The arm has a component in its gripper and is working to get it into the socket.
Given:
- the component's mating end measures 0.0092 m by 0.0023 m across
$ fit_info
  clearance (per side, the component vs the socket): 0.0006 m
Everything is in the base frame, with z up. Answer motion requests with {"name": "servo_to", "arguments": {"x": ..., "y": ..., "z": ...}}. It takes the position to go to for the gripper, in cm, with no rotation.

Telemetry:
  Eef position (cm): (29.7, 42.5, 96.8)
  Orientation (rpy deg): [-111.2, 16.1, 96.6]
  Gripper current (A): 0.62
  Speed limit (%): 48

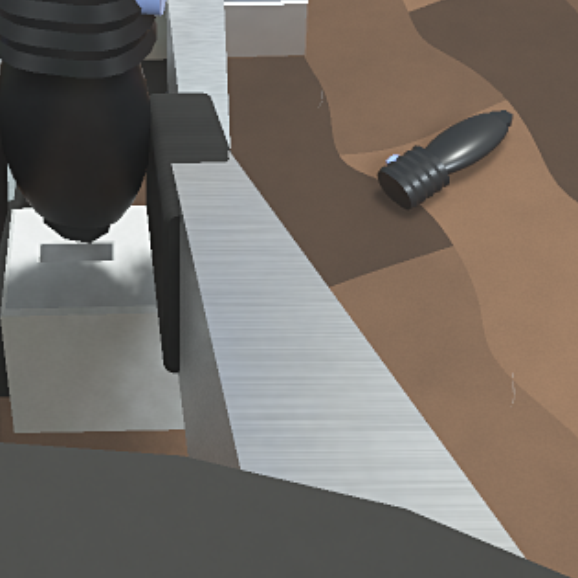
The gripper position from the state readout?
(29.7, 42.5, 96.8)
